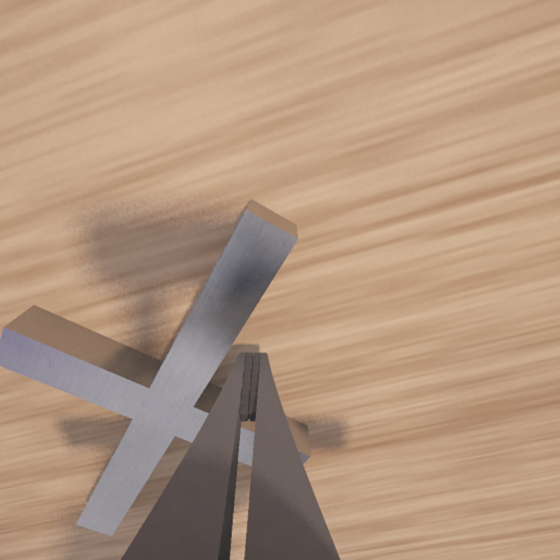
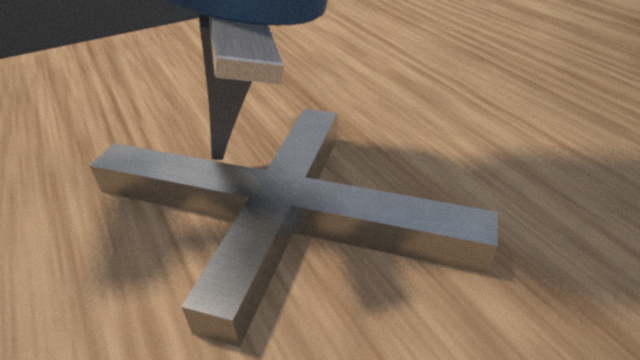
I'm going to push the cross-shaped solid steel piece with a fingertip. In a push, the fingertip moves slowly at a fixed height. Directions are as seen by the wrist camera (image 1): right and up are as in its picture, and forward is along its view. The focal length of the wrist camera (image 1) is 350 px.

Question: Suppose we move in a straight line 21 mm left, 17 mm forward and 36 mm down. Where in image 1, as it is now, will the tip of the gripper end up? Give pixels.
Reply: (204, 437)

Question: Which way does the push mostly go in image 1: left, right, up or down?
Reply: down

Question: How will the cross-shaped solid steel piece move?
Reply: It slides, and turns clockwise by about 15° (seen from above).

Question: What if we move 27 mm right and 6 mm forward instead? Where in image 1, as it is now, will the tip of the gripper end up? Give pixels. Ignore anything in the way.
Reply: (329, 352)

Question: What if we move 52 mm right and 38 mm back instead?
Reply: (460, 391)

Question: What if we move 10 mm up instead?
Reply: (253, 326)
